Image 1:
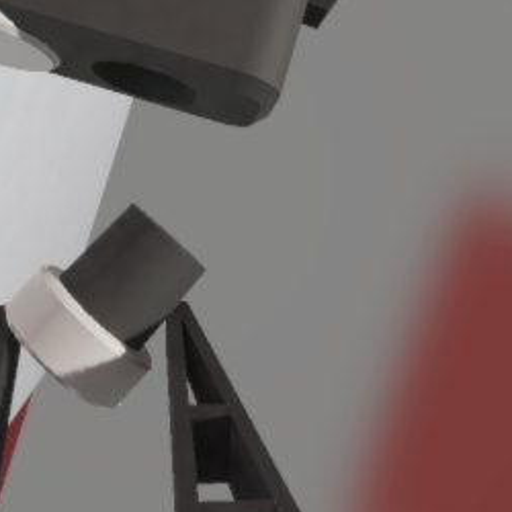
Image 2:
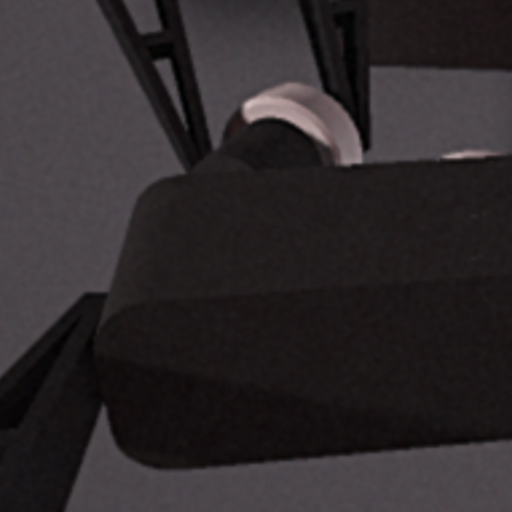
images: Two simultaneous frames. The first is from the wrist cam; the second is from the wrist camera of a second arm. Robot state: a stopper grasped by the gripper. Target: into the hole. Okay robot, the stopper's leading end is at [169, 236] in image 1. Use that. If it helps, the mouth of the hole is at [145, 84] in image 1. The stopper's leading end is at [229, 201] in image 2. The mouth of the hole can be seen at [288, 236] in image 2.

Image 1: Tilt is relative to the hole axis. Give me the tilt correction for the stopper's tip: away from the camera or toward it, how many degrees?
Away from the camera, 8°

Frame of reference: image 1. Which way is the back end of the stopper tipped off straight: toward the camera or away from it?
The back end is tipped away from the camera.

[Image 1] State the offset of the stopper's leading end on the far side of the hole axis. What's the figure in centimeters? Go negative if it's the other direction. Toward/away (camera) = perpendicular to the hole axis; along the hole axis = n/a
0.6
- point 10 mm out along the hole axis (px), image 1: [128, 140]
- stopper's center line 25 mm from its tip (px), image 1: [71, 343]
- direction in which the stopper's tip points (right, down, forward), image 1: [0.67, -0.74, 0.00]
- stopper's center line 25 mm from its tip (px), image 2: [296, 150]
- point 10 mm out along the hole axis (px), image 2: [289, 202]
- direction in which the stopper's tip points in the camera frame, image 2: [-0.32, 0.35, -0.88]
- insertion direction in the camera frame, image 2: [0.13, 0.47, -0.87]
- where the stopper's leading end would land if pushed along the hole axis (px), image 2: [218, 277]
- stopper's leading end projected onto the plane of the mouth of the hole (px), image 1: [206, 112]
